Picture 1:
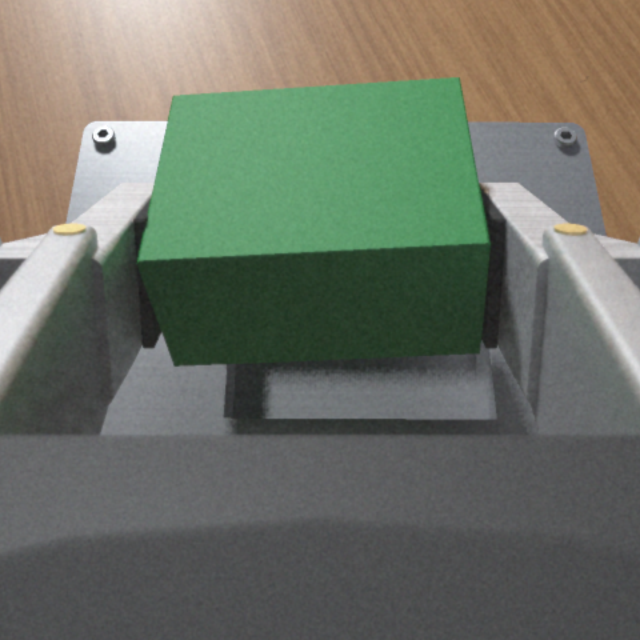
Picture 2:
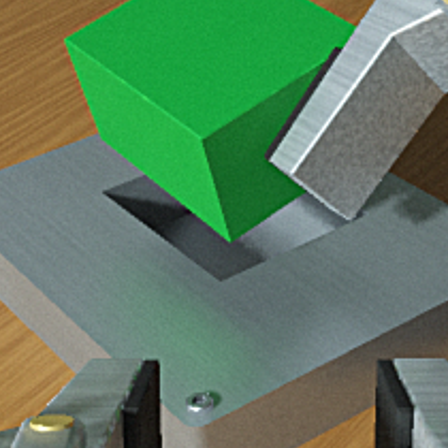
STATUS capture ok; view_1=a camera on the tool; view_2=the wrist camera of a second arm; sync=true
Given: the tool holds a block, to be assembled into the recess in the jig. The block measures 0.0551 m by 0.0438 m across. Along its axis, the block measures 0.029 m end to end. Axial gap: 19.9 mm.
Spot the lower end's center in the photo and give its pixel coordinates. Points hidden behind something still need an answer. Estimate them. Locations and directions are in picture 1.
[325, 270]
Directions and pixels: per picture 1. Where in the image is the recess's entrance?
[358, 320]
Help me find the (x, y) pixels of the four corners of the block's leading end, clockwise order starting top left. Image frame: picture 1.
[200, 201], [454, 187], [479, 354], [174, 367]
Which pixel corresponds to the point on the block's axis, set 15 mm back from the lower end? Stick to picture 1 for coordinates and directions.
[319, 216]
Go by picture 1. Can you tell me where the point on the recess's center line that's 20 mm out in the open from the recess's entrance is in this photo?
[361, 275]
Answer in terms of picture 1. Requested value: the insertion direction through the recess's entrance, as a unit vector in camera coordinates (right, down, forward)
[0.00, 0.52, 0.86]
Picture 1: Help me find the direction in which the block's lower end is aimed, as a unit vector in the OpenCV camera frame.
[0.08, 0.68, 0.73]
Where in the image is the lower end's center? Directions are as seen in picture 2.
[236, 140]
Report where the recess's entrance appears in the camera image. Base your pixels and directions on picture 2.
[231, 202]
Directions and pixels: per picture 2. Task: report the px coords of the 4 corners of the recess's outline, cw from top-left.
[101, 192], [240, 136], [370, 213], [220, 281]
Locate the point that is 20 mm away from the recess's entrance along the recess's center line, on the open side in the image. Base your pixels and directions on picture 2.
[223, 128]
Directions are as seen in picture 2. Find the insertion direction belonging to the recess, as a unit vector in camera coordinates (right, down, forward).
[0.07, 0.74, 0.67]
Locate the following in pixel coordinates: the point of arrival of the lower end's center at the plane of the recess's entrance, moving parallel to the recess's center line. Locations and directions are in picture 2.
[243, 214]
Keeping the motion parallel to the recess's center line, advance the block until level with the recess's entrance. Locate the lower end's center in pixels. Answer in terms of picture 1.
[325, 315]
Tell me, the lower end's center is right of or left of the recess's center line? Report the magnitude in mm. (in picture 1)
Left, 7.2 mm
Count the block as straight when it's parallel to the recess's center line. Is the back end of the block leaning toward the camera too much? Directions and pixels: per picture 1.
No
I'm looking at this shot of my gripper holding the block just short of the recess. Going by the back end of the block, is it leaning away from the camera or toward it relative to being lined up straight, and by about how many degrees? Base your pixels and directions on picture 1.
Away from the camera, 11.6°
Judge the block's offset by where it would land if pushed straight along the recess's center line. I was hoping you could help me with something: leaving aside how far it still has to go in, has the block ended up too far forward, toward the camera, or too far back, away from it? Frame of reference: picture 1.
back
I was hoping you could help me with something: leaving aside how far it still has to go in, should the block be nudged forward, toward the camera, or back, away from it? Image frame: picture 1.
forward
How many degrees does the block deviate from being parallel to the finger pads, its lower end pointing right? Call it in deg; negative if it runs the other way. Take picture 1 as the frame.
4.8
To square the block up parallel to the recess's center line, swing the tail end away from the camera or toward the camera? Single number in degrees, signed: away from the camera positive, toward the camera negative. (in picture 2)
10.4
